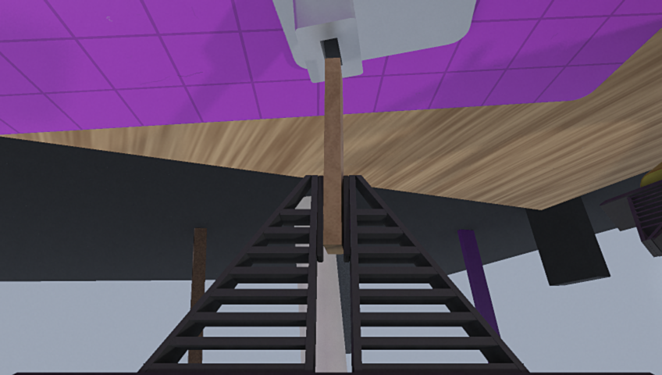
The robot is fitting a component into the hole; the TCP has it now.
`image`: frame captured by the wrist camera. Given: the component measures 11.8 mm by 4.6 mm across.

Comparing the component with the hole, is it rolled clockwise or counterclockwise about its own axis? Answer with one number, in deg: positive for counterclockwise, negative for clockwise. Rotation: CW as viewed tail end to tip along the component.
-4
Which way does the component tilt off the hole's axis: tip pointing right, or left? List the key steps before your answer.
Tip at [334, 70]
50 mm back along its center line: [334, 223]
If it were straight, that would be at [352, 221]
The difference has a component of 18.6 px left
At about 3.76 px/mm, that's 18.6 / 3.76 = 4.9 mm
Its tail end leans asin(4.9 / 50) = 6° that way, so its tip points right
Answer: right
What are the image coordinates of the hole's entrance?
[331, 53]
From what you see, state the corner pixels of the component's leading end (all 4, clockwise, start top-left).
[324, 58], [340, 57], [342, 82], [328, 82]
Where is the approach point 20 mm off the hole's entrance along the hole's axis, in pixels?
[338, 105]
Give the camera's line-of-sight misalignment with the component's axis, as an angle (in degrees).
51 deg
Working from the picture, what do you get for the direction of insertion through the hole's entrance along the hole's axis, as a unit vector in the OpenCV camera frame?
[-0.10, -0.92, 0.39]
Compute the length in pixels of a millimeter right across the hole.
3.1
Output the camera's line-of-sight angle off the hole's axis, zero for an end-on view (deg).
48 deg
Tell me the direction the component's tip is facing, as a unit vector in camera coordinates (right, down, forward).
[0.00, -0.93, 0.37]
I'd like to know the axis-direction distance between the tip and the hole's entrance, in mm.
7.0 mm
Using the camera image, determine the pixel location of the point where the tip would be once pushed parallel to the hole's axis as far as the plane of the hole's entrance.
[332, 53]
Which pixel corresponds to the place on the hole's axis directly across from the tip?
[333, 70]
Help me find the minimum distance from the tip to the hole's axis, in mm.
0.1 mm
